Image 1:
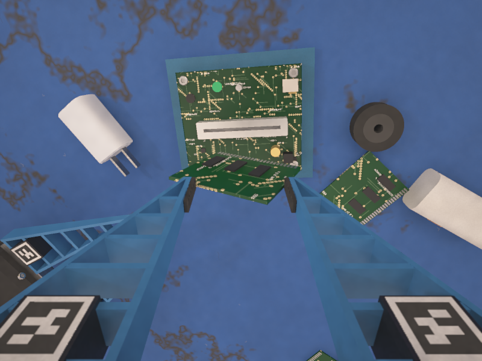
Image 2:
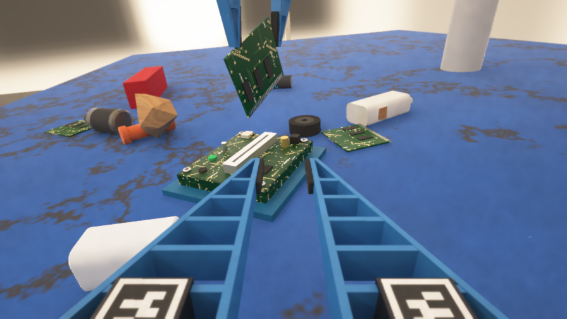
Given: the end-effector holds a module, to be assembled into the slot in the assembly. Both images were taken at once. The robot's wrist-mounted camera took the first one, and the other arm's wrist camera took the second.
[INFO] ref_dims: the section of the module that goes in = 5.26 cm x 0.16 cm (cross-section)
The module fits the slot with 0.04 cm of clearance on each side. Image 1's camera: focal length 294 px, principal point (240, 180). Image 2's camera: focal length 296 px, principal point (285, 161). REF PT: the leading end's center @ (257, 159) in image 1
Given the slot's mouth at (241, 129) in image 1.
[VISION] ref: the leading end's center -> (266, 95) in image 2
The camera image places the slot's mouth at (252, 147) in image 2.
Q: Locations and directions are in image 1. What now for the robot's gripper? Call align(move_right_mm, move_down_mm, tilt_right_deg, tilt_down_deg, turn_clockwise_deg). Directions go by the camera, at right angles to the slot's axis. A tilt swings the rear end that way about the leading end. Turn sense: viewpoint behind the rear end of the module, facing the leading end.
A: align(-13.6, -9.7, 22, -2, -5)
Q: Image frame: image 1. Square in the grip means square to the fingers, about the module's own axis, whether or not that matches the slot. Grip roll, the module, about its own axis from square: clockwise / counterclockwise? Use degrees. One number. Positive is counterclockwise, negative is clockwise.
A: -0.3
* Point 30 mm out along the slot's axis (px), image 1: (235, 139)
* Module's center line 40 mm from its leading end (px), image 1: (220, 185)
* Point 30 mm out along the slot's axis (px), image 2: (247, 109)
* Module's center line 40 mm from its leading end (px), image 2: (250, 44)
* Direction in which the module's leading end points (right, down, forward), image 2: [0.22, 0.66, 0.72]
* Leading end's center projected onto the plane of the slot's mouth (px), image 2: (271, 142)
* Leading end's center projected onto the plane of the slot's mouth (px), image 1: (260, 143)
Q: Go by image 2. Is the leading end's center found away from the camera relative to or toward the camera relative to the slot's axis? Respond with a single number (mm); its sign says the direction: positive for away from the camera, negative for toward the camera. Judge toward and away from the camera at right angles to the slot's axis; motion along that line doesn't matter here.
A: 5.2
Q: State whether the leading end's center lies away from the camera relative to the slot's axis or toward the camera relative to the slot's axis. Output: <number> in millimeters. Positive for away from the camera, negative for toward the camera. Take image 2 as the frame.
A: 5.2
